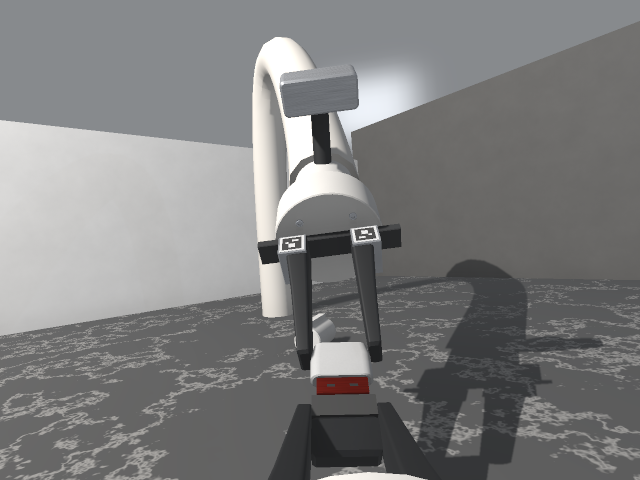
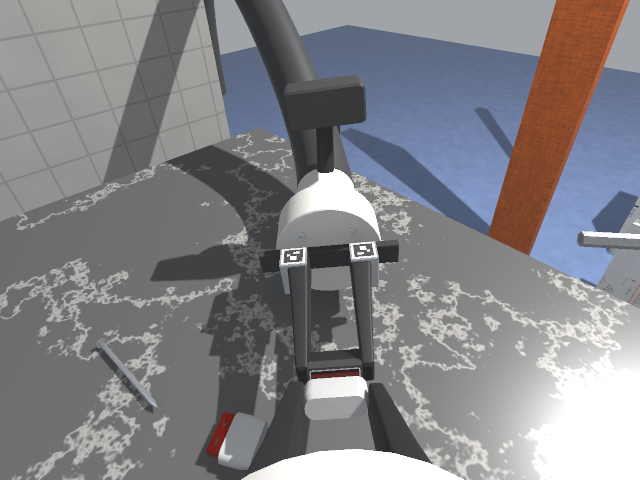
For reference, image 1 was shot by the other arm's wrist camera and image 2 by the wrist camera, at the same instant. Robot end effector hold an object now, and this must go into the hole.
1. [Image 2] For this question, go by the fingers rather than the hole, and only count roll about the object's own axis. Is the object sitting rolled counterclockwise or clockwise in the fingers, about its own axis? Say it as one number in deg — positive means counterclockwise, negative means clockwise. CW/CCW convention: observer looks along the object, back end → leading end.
+6
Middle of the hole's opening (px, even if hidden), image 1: (343, 402)
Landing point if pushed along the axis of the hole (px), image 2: (335, 378)
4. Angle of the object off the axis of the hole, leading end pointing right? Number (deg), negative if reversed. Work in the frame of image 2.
0
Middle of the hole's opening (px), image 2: (335, 377)
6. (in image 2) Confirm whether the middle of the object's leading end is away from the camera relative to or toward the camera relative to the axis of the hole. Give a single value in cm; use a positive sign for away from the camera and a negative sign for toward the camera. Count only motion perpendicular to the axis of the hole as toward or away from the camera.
+0.02
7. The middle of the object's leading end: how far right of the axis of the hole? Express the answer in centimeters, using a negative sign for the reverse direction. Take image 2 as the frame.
+0.02
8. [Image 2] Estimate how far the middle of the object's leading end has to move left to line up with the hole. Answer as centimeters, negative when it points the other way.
+0.02
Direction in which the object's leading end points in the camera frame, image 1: [0.01, 0.57, -0.82]
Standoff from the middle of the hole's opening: 0.22 cm
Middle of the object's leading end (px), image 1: (342, 397)
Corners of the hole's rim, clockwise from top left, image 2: (310, 371), (359, 368), (360, 383), (311, 387)
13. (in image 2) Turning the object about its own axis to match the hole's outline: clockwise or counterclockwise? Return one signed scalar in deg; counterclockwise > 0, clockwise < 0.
0
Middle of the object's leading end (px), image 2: (335, 380)
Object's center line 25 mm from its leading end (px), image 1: (340, 350)
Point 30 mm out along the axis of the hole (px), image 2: (335, 409)
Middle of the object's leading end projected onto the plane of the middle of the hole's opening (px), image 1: (343, 402)
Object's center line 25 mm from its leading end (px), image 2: (335, 406)
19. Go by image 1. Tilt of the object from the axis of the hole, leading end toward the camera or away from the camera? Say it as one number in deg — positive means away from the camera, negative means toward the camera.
0
